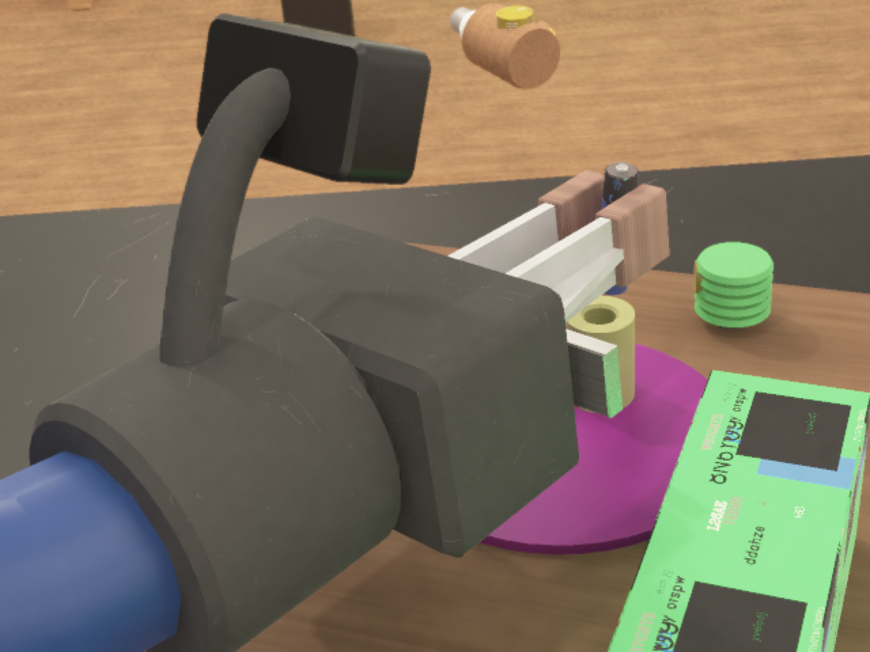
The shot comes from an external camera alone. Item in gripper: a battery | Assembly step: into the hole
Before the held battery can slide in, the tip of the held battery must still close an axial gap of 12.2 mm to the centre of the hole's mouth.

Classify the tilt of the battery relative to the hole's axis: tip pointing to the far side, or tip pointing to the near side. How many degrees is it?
far side, 3°
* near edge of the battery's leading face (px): (611, 295)
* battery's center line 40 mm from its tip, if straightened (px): (610, 177)
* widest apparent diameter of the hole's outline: 33 px
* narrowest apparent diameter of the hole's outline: 17 px
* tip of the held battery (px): (611, 286)
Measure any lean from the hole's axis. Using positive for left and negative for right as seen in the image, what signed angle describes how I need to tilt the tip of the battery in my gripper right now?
-5°
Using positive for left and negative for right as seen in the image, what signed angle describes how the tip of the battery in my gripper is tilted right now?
5°
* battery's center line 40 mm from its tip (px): (620, 181)
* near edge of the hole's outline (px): (599, 322)
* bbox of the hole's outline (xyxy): [583, 305, 616, 322]
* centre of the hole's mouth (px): (599, 314)
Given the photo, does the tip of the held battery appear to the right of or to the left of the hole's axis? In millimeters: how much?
right, 4 mm
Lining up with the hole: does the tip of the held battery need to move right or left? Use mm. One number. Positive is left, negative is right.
+4
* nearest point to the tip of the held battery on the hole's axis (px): (599, 282)
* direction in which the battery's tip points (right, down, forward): [0.00, 0.80, 0.59]
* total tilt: 6°
